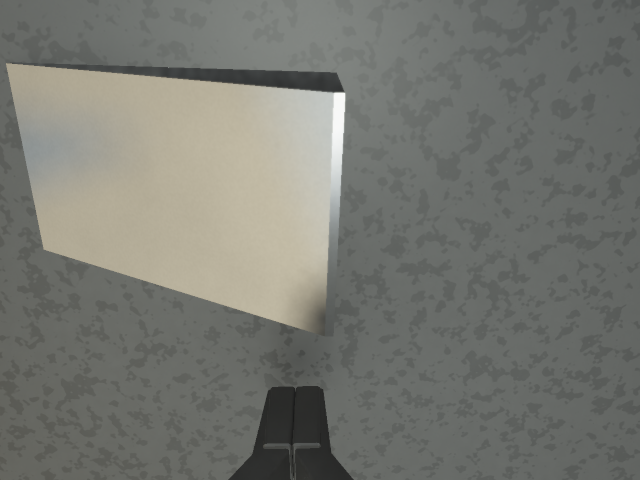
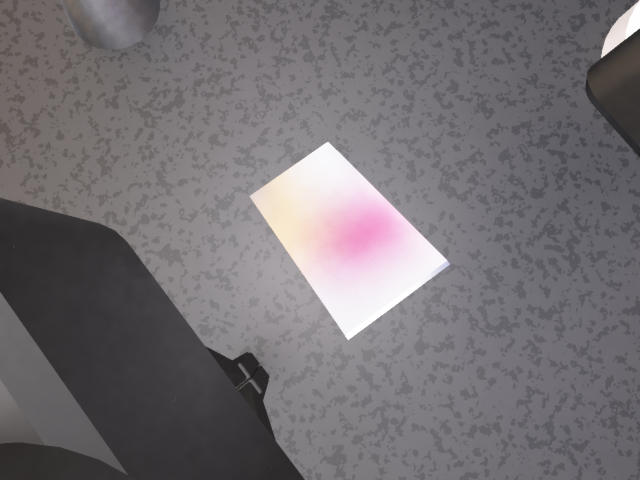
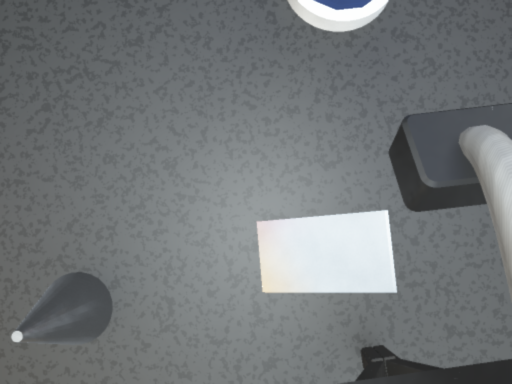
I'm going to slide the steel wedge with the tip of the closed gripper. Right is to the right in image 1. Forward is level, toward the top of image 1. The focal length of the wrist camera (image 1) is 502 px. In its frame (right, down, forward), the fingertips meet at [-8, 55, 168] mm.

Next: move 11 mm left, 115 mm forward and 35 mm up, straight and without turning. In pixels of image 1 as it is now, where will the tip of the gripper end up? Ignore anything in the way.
[215, 36]

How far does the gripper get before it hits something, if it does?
About 48 mm

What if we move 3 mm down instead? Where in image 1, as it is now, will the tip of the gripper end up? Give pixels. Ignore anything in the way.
[296, 399]

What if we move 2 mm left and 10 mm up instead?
[289, 425]
